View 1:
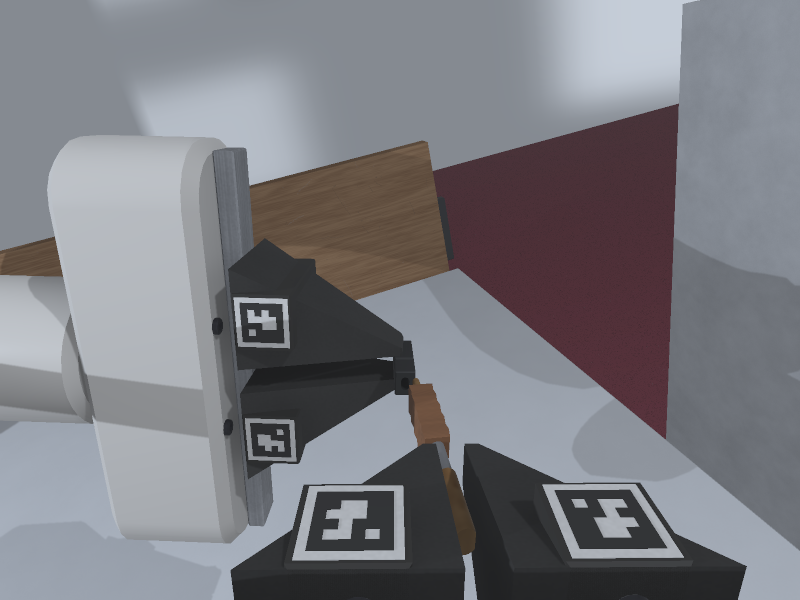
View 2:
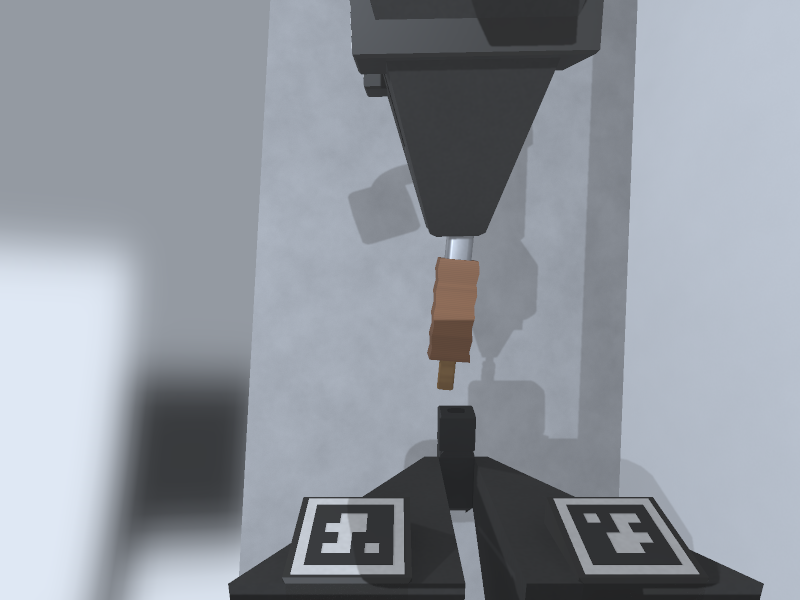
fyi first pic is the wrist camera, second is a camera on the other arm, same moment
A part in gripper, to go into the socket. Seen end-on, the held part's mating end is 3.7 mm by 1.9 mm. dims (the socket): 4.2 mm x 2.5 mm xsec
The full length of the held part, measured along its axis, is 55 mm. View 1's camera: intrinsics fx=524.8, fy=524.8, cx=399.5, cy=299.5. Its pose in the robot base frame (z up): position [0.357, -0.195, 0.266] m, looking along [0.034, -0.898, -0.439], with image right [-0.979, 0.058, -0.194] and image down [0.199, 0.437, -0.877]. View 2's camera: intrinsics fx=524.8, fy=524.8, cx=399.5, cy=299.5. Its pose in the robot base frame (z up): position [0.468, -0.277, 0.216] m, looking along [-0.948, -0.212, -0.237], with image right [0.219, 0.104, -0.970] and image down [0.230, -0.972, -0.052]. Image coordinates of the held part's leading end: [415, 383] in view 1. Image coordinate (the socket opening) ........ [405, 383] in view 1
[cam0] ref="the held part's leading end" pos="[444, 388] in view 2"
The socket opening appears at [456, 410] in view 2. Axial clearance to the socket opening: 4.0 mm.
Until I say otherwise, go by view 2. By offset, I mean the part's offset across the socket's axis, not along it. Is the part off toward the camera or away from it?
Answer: away
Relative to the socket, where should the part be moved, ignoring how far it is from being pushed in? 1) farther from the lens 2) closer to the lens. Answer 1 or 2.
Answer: 2
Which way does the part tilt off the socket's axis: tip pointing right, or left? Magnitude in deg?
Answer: left, 4 degrees
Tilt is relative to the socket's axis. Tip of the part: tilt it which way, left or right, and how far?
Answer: 4° to the right
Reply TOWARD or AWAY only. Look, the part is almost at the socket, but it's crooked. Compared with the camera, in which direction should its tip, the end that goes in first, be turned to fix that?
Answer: AWAY
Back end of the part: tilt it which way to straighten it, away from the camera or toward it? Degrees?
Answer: Toward the camera, 7°
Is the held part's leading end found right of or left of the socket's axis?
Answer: left
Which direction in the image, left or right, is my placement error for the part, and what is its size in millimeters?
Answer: Left, 2.7 mm
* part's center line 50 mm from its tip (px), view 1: [458, 520]
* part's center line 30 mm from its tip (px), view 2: [458, 255]
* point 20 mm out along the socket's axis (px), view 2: [458, 323]
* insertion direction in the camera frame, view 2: [0.00, 0.97, 0.24]
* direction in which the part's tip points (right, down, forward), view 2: [-0.09, 0.99, 0.12]
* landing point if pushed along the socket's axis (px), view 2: [444, 405]
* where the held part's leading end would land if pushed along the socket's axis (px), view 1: [414, 376]
